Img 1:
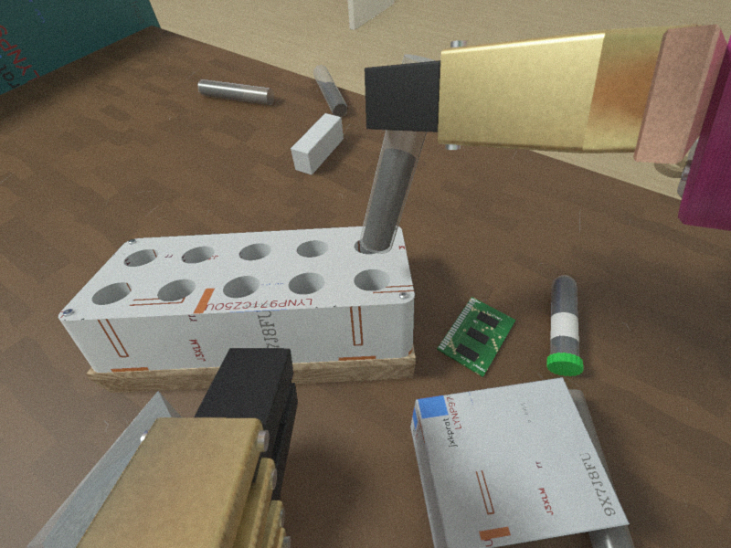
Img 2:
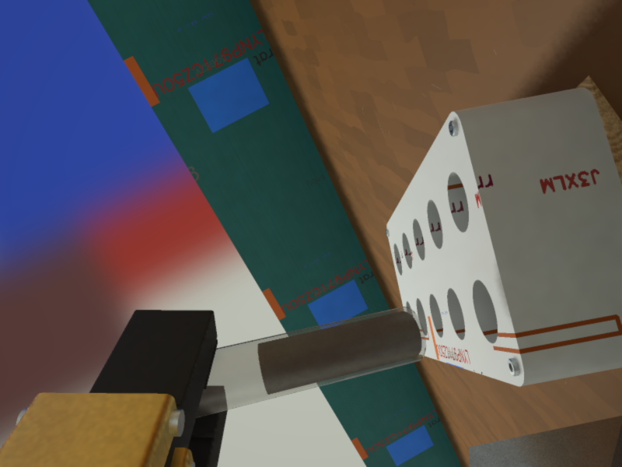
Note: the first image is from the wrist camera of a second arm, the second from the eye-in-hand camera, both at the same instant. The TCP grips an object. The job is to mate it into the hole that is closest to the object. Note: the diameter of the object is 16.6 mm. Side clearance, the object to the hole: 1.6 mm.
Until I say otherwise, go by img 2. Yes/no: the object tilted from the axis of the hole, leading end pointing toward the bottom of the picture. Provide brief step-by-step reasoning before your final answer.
Leading end at (413, 332)
50 mm back along its center line: (251, 371)
If it were straight, that would be at (251, 363)
The difference has a component of 7.6 px toward the bottom of the picture
At about 3.55 px/mm, that's 7.6 / 3.55 = 2.1 mm
Its tail end leans asin(2.1 / 50) = 2° that way, so its leading end points toward the top of the picture
So: no

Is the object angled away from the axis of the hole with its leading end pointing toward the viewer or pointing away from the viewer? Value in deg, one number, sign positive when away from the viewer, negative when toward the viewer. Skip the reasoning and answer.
15

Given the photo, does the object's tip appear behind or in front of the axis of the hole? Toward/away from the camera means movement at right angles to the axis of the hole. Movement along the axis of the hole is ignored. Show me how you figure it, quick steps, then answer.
Img 2: leading end at (413, 332), hole at (484, 311)
Img 1: leading end at (375, 245), hole at (372, 279)
Let g be the gap along the axis, d the offset away from img 2's camera, and s the offset downward in img 2
s ≈ 2.4 mm
In img 2 it looks 21.4 mm out along the axis: 0.96 g + 0.29 d = 21.4
In img 1 it looks 2.5 mm across the axis (right is positive): -1.0 d + 0.04 s = 2.5
Solving: g = 23.0 mm, d = -2.4 mm
So: in front

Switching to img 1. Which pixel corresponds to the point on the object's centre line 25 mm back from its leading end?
(387, 200)

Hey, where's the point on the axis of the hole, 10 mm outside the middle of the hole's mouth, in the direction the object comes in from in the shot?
(371, 264)

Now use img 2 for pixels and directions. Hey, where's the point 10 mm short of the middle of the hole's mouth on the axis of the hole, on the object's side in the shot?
(452, 317)

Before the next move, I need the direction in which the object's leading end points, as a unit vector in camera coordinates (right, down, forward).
[0.95, -0.16, 0.26]

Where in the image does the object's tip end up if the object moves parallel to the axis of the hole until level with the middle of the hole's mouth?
(488, 318)

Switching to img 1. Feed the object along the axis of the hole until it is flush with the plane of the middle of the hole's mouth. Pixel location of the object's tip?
(376, 282)

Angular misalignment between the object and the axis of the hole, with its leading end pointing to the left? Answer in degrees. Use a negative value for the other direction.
15
